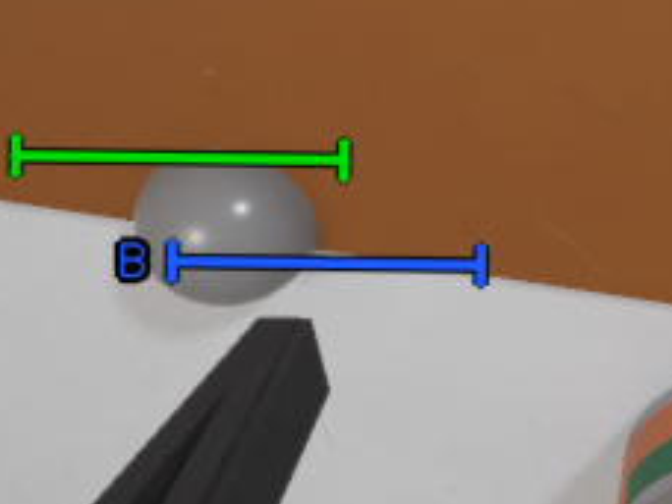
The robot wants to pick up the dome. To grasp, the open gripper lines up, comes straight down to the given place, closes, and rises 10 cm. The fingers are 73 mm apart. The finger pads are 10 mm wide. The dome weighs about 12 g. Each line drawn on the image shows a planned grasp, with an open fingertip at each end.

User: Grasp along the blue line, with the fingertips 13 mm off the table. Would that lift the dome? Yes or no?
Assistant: No
